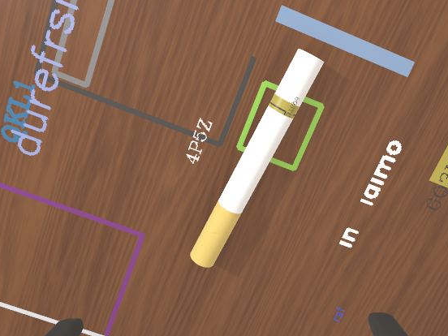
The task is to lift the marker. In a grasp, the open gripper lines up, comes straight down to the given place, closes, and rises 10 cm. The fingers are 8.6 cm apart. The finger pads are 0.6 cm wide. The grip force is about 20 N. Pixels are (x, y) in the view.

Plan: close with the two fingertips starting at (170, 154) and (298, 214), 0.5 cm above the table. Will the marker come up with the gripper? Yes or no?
Yes
